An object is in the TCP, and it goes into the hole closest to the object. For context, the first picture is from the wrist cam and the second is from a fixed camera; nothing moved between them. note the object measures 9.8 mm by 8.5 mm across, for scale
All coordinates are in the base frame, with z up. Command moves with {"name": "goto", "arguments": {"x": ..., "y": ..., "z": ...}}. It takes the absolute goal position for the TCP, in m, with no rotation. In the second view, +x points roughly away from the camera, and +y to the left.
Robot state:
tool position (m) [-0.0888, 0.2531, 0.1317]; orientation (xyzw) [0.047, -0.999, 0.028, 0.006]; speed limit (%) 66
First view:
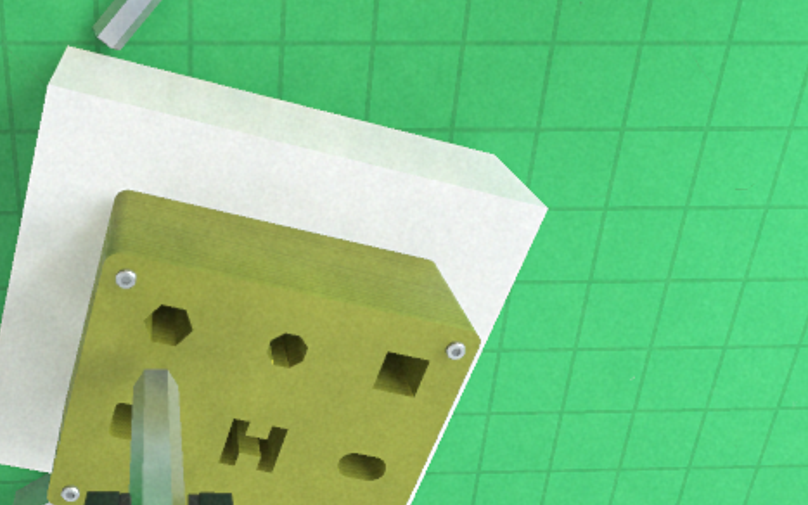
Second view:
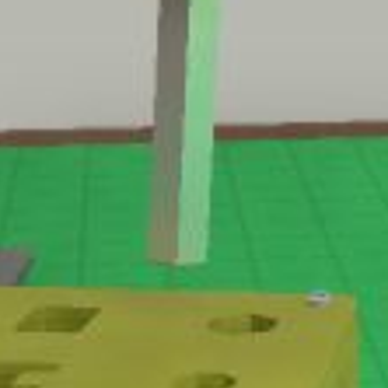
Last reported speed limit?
66%
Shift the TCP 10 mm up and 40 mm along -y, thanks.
{"name": "goto", "arguments": {"x": -0.0888, "y": 0.2131, "z": 0.1417}}
